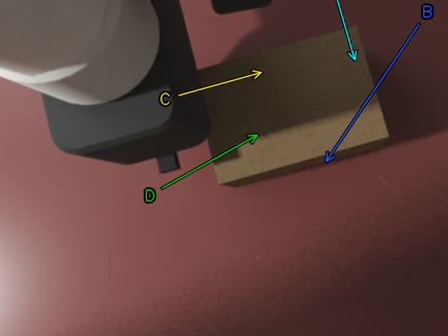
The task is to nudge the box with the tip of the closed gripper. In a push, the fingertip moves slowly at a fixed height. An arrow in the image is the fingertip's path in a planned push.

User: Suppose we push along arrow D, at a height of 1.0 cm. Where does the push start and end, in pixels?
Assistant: From (162, 188) to (256, 135)

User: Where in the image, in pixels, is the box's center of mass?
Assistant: (292, 111)

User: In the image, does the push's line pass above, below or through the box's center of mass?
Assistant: Through it

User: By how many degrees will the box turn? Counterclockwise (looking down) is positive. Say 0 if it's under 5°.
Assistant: 0
